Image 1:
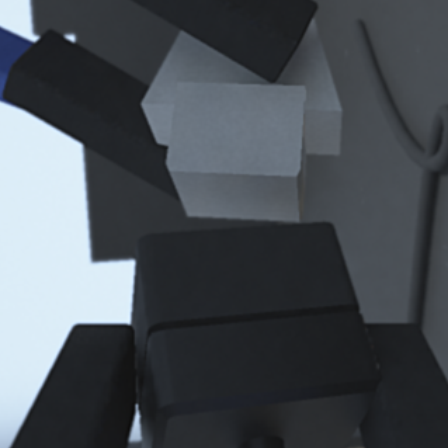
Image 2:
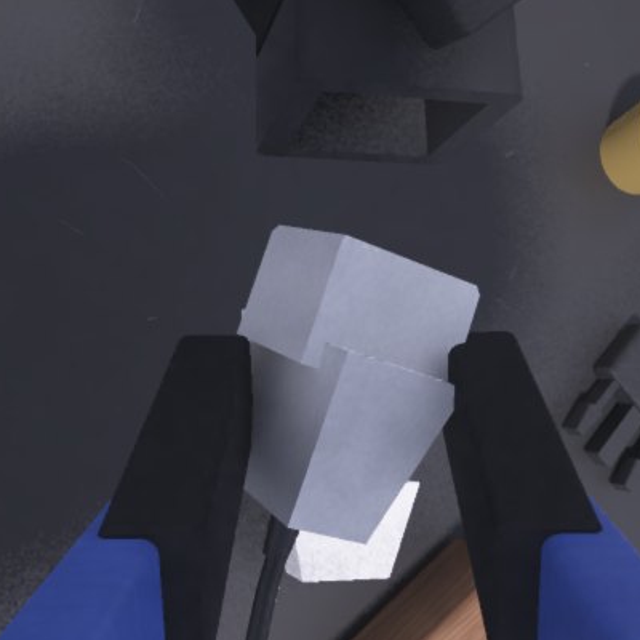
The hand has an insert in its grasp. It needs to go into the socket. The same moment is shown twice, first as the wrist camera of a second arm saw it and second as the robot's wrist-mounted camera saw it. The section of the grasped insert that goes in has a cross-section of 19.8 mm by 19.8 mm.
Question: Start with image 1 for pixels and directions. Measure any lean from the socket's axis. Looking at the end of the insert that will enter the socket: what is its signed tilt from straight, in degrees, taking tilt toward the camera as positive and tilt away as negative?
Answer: -14°

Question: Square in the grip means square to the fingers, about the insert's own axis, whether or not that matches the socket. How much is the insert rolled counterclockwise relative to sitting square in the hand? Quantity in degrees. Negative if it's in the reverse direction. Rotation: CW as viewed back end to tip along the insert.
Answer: -29

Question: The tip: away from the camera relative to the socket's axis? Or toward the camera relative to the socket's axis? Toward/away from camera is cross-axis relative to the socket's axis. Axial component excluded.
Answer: away

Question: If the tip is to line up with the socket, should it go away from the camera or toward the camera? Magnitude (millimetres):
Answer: 1.0 mm toward

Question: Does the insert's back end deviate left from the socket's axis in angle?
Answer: no

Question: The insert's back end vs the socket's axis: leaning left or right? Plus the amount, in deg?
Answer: 17° right

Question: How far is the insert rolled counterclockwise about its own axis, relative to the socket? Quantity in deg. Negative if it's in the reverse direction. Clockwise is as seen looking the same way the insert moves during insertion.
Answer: -14
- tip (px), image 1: (238,197)
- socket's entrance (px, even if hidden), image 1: (227,282)
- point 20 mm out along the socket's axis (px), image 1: (205,176)
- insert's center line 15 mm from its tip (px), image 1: (246,113)
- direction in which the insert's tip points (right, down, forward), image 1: [-0.08, 0.91, -0.41]
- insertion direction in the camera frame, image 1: [0.19, 0.75, -0.63]
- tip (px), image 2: (374,254)
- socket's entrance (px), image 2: (380,127)
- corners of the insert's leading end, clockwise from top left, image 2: (279,225), (345,234), (476,285), (397,269)
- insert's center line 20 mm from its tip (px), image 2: (322,410)
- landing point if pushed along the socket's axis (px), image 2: (369,138)
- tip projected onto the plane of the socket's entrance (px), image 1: (257,280)
